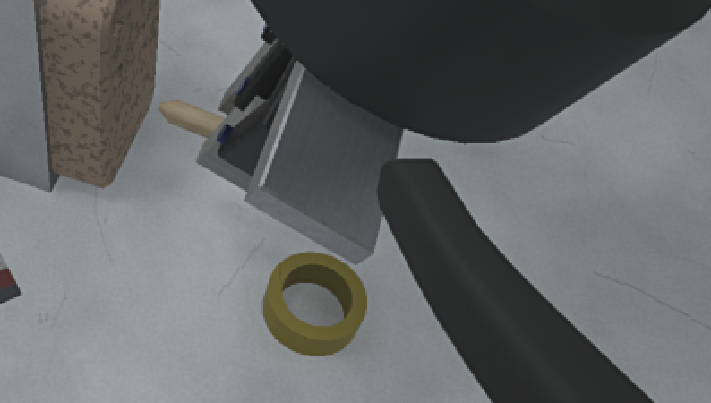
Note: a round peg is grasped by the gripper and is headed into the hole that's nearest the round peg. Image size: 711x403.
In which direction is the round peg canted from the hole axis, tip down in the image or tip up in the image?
Up
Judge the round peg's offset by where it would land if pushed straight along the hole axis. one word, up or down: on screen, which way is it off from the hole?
down
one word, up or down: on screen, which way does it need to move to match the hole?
up
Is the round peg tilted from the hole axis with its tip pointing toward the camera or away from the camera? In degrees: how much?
Toward, 6°
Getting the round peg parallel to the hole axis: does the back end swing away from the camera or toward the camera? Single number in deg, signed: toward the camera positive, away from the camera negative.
6
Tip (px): x=159, y=105
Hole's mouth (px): x=118, y=76
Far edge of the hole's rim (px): x=121, y=77
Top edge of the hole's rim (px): x=121, y=63
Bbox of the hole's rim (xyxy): [113, 63, 122, 88]
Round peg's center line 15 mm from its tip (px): x=211, y=126
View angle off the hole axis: 76°
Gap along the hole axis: 13.8 mm
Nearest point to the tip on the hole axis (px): x=165, y=90
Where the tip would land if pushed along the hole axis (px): x=111, y=91
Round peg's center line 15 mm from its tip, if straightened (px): x=212, y=121
